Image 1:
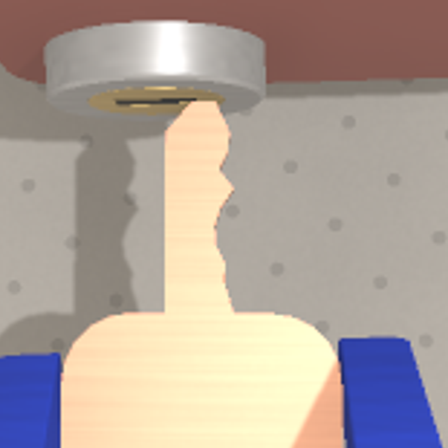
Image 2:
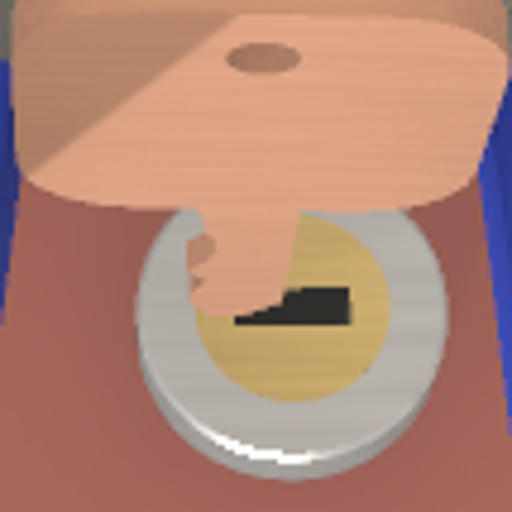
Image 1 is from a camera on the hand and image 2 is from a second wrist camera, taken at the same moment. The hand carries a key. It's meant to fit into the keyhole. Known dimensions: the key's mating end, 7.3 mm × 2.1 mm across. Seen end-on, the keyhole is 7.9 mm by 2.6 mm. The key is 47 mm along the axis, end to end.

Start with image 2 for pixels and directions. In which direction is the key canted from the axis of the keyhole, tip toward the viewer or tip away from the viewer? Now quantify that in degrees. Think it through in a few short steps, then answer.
Tip at (224, 301)
30 mm back along its center line: (250, 123)
If it were straight, that would be at (235, 138)
The difference has a component of 16.5 px away from the viewer
At about 16.12 px/mm, that's 16.5 / 16.12 = 1.0 mm
Its rear end leans asin(1.0 / 30) = 2° that way, so its tip points toward the viewer
Answer: toward, 2°

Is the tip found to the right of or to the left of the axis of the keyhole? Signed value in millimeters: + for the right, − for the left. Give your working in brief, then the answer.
Tip at (224, 301), keyhole at (292, 306)
Gap along the axis ≈ 0.2 mm
Pushed straight in, it lands at (224, 302)
Its miss has a component of 68.1 px to the left
Scale that way ≈ 14.7 px/mm
Offset = 68.1 / 14.7 = 4.6 mm
Answer: -4.6

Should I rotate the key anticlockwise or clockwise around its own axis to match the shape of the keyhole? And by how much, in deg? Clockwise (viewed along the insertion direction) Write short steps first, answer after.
Across its tip, its midline runs from (208, 301) to (241, 302)
Matched to the keyhole, that would run from (208, 301) to (241, 301)
So it's rolled about 2° clockwise
Answer: anticlockwise, 2°

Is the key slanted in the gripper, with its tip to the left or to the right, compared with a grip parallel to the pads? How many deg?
left, 3°

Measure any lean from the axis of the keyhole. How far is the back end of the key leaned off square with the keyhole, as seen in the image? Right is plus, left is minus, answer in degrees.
2°

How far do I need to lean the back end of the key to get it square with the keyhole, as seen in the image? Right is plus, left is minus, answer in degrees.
-2°
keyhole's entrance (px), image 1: (156, 101)
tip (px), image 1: (204, 102)
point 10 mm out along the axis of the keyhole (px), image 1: (158, 203)
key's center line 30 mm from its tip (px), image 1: (201, 411)
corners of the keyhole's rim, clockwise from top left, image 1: (114, 99), (196, 97), (197, 102), (117, 105)
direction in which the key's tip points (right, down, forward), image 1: [0.01, -1.00, 0.03]
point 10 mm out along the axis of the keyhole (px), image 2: (299, 258)
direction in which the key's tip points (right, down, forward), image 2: [-0.08, 0.44, 0.89]
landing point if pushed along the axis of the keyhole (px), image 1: (204, 100)
